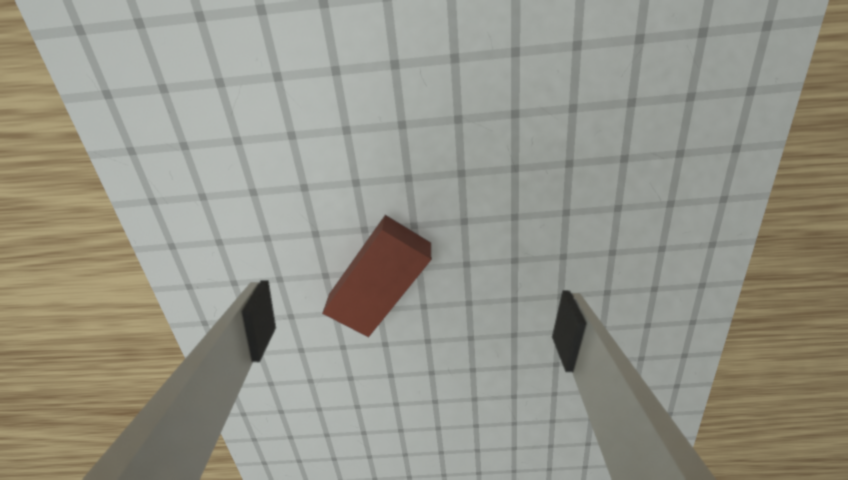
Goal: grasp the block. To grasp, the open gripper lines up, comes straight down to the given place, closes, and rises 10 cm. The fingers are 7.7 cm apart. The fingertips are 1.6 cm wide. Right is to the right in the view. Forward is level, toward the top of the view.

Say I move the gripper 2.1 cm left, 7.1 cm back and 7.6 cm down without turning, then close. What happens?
It slips out as the fingers close.
